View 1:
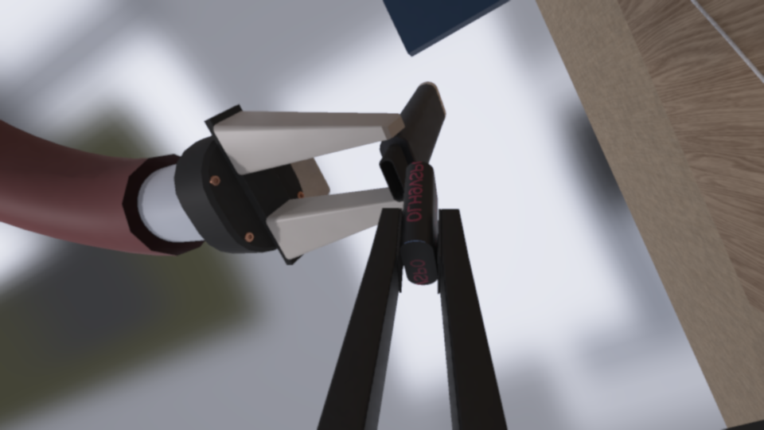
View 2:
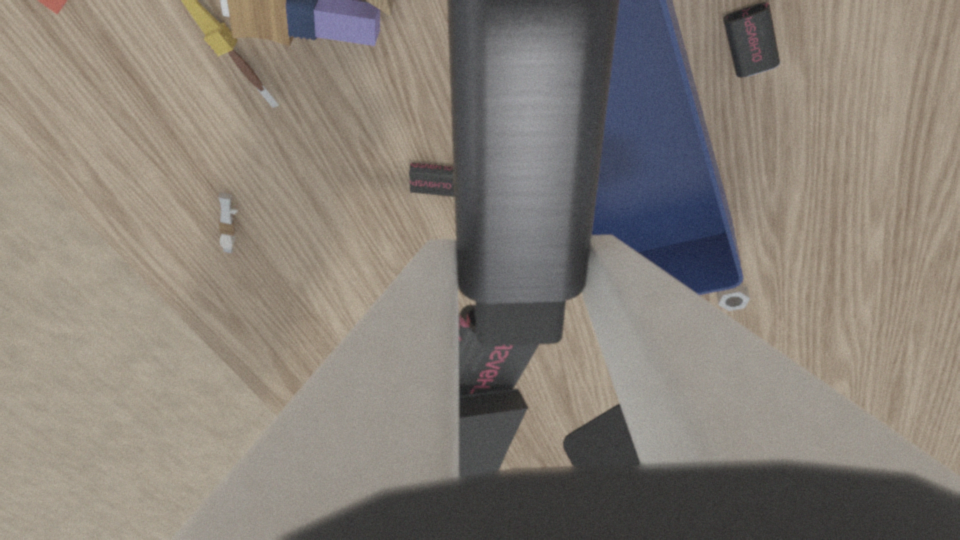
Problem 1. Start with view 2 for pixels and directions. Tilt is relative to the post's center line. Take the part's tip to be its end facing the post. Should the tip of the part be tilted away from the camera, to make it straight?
No
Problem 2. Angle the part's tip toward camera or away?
toward
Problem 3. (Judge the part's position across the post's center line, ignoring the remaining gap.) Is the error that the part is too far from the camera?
Yes
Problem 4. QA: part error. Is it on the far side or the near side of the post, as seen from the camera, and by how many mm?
Far side, 12.0 mm
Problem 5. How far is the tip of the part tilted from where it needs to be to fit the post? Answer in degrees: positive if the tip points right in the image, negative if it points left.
+20°
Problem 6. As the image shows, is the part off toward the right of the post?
No
